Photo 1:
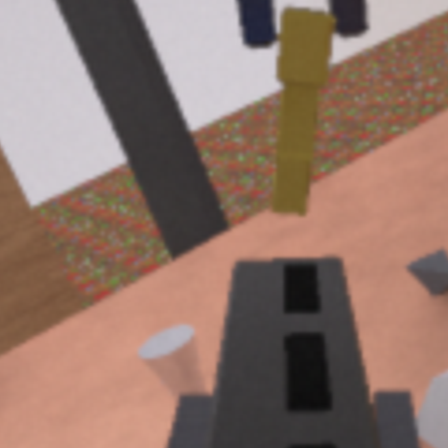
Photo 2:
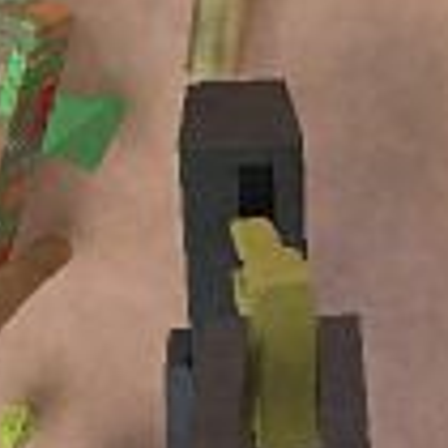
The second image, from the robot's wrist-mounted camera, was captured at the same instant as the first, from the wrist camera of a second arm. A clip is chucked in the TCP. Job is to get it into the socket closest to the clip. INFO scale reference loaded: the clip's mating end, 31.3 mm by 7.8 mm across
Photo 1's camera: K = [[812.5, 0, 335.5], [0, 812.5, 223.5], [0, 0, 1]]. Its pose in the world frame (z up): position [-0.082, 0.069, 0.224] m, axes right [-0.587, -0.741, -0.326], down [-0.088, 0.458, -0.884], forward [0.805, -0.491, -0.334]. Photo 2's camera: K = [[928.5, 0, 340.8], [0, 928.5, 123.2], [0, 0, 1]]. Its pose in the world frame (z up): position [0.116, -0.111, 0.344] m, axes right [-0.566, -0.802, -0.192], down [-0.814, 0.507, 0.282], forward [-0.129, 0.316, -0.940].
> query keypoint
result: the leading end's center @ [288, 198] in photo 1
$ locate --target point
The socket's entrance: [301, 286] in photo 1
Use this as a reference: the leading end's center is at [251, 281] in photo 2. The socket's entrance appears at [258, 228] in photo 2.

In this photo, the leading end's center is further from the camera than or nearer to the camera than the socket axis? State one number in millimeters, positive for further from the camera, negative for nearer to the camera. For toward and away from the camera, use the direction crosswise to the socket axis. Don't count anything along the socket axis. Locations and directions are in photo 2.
2.9
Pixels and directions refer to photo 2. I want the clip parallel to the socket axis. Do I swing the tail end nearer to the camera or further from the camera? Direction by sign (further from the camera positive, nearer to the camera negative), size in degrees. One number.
1
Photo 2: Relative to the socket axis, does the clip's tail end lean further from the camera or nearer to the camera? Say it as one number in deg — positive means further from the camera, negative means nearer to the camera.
-1
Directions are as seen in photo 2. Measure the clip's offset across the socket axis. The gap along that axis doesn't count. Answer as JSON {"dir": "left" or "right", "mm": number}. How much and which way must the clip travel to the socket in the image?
{"dir": "right", "mm": 2.5}
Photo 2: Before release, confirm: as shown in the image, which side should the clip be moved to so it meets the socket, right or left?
Right
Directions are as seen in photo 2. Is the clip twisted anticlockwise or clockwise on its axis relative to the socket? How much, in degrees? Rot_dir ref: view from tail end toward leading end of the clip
0 deg
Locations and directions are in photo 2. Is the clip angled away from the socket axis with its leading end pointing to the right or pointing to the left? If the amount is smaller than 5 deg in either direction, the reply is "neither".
left
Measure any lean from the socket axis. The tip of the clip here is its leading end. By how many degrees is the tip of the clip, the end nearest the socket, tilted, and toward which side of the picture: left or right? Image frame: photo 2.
7° to the left
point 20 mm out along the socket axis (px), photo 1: [299, 206]
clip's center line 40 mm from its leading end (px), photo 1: [306, 18]
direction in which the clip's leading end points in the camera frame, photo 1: [-0.11, 0.96, 0.27]
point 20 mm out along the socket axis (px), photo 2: [261, 261]
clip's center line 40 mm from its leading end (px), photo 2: [288, 368]
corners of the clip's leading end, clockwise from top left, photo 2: [230, 220], [267, 216], [271, 339], [236, 344]
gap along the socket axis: 23.0 mm
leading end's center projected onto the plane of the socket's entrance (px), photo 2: [248, 240]
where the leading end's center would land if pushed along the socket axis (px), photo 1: [291, 291]
